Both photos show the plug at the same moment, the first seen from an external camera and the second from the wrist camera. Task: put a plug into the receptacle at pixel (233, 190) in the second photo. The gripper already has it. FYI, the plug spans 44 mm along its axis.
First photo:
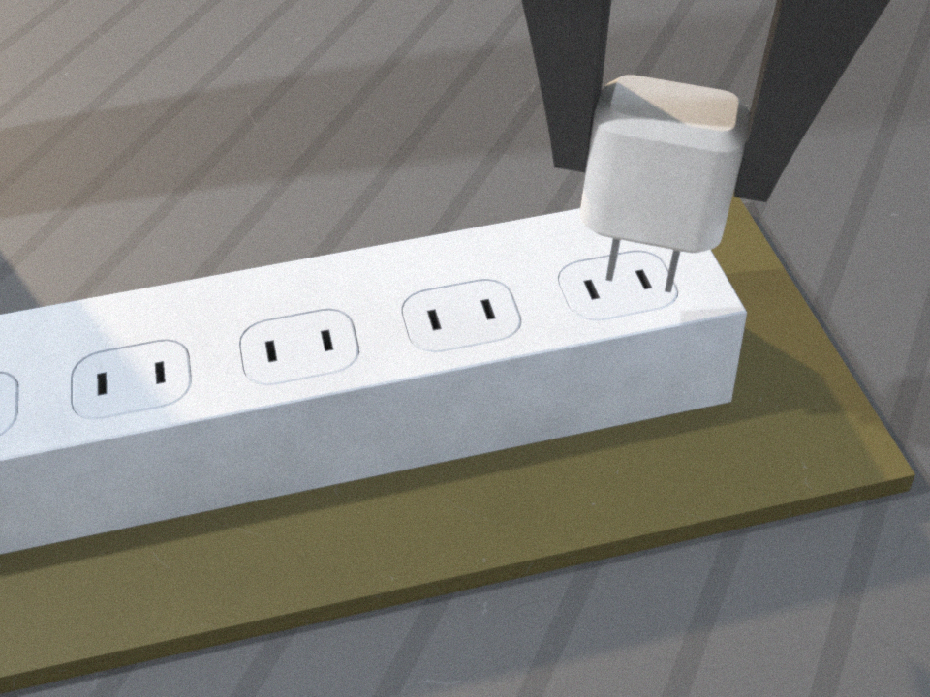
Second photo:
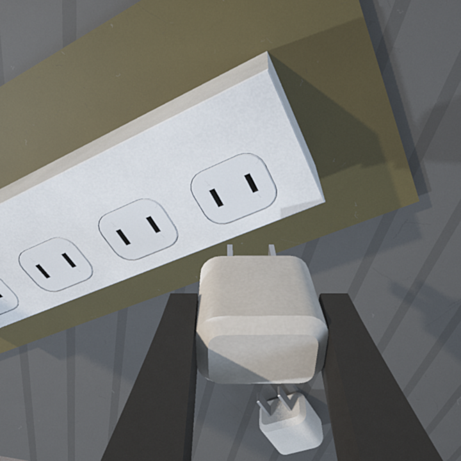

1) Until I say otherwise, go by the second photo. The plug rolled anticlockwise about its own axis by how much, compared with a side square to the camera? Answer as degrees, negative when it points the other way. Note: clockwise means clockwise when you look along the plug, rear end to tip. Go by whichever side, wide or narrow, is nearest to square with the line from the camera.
-7
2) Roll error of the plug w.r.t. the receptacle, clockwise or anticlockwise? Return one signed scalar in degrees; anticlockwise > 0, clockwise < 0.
-27
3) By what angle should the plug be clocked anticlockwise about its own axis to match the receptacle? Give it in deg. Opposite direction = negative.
+27
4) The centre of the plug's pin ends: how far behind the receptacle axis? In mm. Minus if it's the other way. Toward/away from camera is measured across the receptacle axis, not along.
+13.3
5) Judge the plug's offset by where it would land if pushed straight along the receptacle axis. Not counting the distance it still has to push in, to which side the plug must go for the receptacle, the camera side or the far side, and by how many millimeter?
To the camera side, 13.3 mm.
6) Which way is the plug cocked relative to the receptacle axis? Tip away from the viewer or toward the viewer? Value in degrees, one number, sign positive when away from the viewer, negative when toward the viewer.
+3
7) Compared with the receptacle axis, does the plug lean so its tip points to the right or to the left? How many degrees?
Left, 5°
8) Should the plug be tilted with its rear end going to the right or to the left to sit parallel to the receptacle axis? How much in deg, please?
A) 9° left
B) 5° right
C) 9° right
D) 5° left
D
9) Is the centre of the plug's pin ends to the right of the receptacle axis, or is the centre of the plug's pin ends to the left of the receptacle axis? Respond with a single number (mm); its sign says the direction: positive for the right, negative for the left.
+6.8
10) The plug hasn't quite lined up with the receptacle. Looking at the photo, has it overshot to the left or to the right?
It has overshot to the right.
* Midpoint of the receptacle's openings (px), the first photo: (617, 284)
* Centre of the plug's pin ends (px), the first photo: (639, 278)
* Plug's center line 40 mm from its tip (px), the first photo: (671, 121)
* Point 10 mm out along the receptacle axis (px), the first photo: (619, 252)
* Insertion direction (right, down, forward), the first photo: [0.04, 0.70, 0.72]
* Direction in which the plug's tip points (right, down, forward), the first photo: [-0.05, 0.72, 0.69]
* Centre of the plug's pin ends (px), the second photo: (250, 252)
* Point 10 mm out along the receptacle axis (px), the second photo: (231, 205)
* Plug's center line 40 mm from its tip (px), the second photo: (260, 345)
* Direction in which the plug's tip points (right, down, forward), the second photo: [-0.02, -0.48, 0.88]
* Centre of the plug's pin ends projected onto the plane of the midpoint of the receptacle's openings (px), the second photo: (251, 227)
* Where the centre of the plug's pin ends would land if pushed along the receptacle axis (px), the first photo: (635, 328)
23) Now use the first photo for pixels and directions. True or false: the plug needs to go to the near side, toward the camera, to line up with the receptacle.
False
